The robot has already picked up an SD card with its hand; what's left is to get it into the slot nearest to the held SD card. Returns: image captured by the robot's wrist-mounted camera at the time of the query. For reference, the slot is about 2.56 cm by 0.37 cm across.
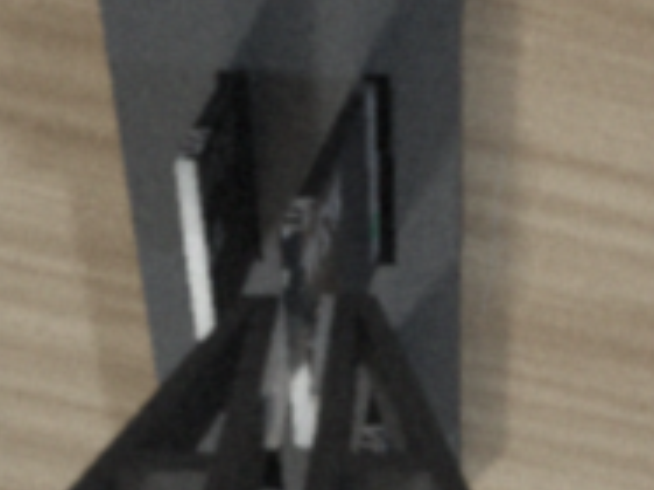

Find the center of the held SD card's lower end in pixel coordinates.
(367, 175)

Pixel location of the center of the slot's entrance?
(379, 174)

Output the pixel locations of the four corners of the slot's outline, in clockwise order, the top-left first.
(359, 73), (392, 74), (397, 266), (367, 265)

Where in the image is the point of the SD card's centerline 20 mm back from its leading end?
(327, 272)

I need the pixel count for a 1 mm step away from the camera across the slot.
7.4

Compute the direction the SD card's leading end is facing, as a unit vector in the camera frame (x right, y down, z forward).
[0.14, -0.46, 0.88]

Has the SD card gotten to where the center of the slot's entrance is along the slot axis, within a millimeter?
yes

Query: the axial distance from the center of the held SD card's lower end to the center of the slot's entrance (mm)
0.2

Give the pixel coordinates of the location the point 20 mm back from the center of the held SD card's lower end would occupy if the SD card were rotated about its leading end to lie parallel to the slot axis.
(341, 273)

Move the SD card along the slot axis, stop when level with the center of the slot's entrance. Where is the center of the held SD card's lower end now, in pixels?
(367, 174)

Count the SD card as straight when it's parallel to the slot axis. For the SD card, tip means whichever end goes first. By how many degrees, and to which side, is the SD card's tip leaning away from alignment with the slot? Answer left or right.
4.0 degrees, right

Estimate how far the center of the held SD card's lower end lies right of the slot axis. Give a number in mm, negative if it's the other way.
-1.3

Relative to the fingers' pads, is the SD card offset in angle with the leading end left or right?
right
